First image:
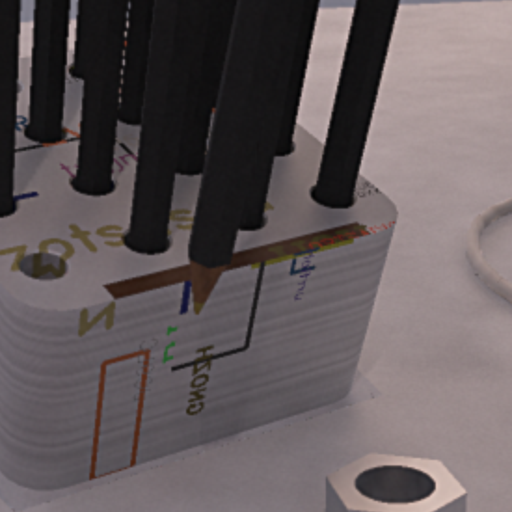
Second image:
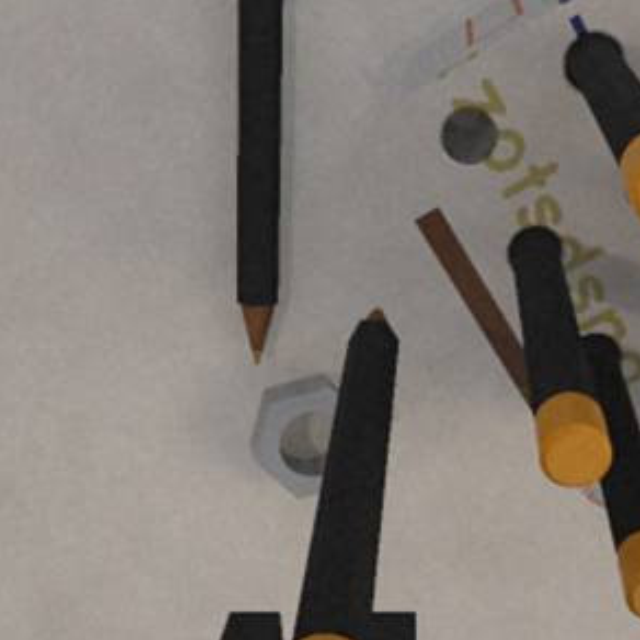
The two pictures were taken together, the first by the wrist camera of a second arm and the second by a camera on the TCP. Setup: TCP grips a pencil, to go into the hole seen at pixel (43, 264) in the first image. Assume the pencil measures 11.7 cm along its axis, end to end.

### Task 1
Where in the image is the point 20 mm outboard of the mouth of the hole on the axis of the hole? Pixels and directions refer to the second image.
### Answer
(470, 164)
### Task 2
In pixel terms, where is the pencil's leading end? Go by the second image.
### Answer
(378, 308)
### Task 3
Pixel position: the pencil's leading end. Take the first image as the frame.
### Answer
(196, 313)
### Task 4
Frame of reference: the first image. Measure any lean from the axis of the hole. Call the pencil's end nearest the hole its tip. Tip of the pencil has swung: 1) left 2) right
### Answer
1
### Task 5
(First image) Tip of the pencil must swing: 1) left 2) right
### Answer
2
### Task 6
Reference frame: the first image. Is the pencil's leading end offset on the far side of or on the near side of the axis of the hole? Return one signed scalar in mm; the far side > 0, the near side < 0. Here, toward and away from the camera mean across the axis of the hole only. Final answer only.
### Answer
-17
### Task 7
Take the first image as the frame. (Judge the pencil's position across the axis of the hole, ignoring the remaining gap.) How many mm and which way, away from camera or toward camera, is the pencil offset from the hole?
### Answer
17 mm toward the camera.
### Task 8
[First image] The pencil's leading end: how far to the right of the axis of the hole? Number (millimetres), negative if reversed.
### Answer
+34
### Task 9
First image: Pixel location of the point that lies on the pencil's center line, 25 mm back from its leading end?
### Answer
(218, 212)
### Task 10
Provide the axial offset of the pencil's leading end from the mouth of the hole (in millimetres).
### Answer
4
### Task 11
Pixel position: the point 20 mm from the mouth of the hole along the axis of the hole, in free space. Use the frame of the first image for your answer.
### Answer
(48, 186)
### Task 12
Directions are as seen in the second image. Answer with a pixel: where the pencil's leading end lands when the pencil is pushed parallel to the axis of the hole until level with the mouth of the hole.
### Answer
(379, 302)
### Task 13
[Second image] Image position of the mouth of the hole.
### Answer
(469, 137)
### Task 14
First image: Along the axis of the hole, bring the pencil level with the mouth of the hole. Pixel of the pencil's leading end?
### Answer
(194, 327)
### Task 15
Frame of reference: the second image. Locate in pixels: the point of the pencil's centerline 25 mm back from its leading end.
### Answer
(370, 364)
